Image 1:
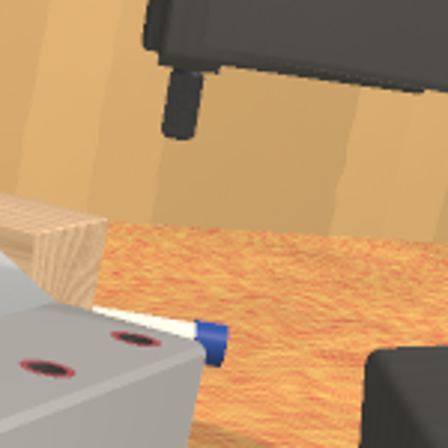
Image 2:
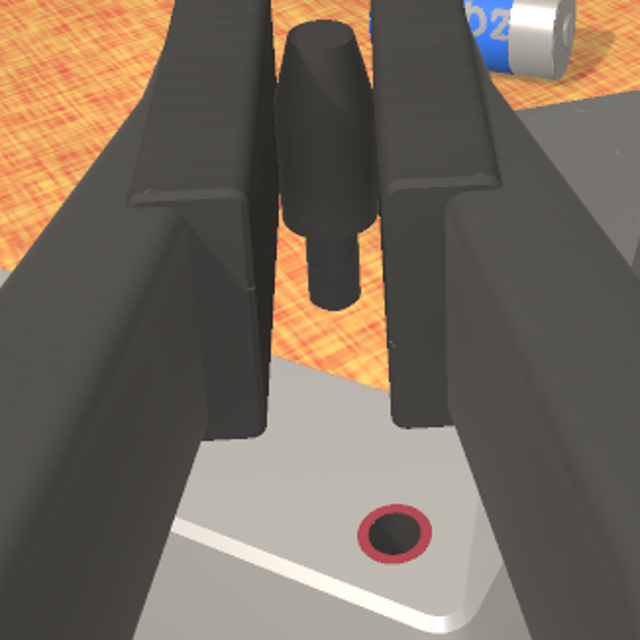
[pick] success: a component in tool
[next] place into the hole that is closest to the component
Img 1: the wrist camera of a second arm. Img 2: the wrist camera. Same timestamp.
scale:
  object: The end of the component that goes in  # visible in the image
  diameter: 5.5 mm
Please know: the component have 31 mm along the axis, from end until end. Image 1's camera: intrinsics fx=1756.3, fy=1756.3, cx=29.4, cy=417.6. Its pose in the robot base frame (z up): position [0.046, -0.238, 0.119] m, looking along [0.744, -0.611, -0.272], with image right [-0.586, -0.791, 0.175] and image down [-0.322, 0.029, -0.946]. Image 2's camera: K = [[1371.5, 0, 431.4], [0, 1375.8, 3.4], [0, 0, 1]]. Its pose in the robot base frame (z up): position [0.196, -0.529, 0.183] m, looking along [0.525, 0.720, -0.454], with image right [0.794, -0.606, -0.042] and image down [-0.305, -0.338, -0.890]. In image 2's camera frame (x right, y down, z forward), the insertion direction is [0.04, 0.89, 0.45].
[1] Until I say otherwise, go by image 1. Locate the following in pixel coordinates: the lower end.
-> [176, 138]
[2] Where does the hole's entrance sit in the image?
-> [135, 339]
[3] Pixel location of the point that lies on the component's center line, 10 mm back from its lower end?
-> [187, 75]
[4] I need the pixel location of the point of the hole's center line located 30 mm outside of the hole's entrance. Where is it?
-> [170, 162]
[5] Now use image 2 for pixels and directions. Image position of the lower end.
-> [335, 300]
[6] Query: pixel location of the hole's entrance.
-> [394, 533]
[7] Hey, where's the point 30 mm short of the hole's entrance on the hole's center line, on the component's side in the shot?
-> [379, 333]
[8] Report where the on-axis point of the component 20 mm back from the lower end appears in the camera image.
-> [326, 136]
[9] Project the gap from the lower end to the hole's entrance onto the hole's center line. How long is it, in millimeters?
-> 34.5 mm
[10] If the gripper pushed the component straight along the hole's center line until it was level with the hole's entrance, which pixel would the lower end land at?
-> [357, 533]
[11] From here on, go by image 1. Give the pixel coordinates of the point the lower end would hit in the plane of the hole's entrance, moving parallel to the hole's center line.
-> [135, 345]
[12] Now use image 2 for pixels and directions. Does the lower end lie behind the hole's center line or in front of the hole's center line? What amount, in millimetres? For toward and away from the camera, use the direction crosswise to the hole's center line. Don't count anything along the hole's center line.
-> 0.7 mm behind
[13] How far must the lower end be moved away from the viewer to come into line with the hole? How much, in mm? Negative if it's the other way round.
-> -0.7
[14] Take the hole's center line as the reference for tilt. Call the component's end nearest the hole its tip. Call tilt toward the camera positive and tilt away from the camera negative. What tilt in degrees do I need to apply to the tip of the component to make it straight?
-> -2°
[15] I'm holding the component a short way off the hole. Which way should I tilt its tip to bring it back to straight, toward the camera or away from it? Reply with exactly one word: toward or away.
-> away
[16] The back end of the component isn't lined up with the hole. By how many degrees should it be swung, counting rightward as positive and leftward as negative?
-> -2°
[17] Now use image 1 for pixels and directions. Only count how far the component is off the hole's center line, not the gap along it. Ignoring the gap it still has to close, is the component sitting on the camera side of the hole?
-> Yes
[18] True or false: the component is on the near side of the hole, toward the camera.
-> True
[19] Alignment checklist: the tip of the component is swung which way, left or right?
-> right
